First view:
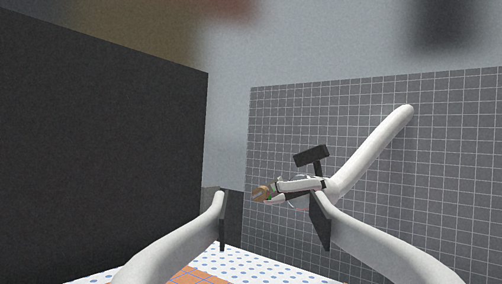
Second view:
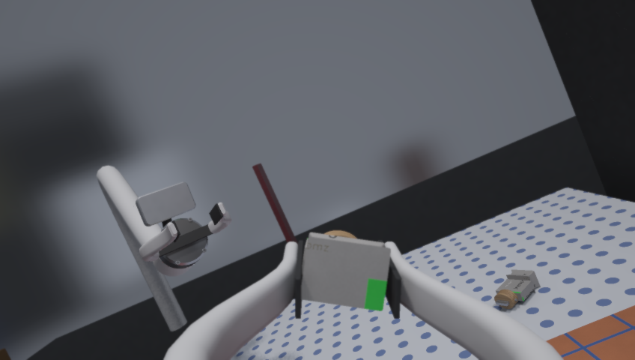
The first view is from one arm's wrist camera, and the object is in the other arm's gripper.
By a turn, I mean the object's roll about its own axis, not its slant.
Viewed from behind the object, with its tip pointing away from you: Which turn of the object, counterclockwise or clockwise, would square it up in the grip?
counterclockwise
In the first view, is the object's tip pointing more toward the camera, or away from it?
toward
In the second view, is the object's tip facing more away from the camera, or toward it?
away
